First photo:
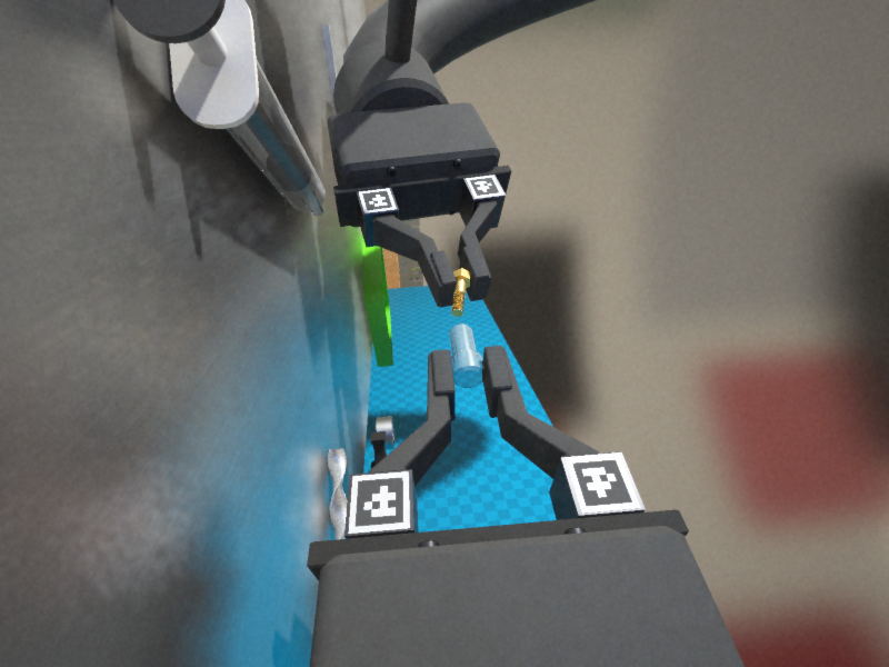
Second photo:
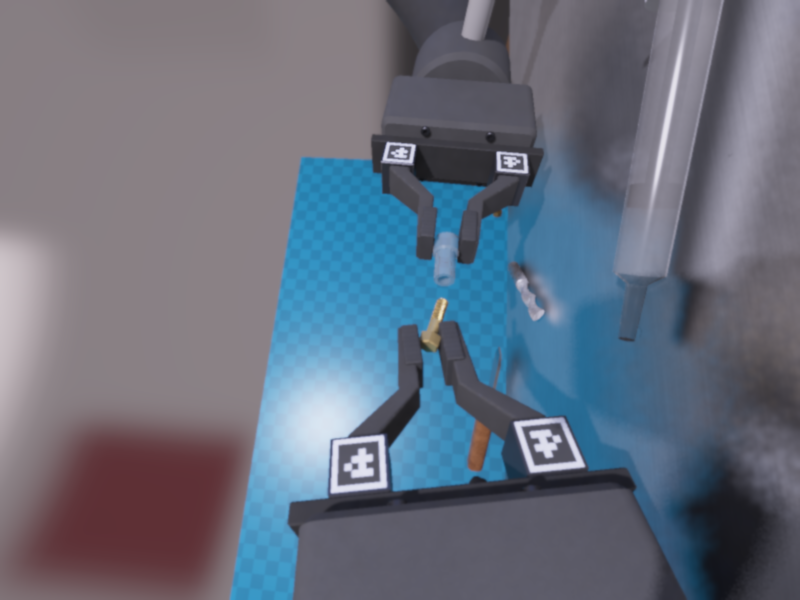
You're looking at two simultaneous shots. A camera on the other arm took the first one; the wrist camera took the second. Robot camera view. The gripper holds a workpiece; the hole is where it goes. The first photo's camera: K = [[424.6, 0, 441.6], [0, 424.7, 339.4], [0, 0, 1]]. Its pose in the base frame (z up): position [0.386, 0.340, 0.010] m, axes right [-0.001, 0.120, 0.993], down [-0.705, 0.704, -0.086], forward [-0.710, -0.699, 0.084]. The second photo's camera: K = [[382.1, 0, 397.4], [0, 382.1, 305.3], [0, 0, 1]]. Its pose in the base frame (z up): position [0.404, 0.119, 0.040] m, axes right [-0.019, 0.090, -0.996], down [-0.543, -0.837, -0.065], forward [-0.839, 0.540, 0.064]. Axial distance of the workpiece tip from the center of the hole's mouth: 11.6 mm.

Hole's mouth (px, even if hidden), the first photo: (460,332)
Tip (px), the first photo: (457,313)
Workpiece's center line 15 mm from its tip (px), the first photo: (460,288)
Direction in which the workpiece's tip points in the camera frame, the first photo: [-0.12, 0.77, -0.63]
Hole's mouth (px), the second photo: (444,280)
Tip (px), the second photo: (442,302)
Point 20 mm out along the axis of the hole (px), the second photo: (441,318)
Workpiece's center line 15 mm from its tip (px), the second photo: (433,329)
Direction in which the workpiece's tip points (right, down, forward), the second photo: [0.32, -0.74, 0.59]
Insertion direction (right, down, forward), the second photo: [0.12, -0.83, 0.54]
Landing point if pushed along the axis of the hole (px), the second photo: (444,280)
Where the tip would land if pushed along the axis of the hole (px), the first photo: (460,332)

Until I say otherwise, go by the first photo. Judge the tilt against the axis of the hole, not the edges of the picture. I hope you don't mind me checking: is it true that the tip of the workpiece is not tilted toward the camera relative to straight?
Yes

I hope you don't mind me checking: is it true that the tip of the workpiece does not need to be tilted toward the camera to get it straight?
No

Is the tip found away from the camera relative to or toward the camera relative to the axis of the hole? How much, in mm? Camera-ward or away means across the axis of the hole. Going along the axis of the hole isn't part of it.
0.1 mm away

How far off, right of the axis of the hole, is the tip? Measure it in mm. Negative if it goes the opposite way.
0.0

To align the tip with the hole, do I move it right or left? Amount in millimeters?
0.0 mm

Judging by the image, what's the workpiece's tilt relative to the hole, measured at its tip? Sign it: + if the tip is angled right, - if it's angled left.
-13°

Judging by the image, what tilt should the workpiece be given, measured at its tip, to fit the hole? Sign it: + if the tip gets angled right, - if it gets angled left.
13°
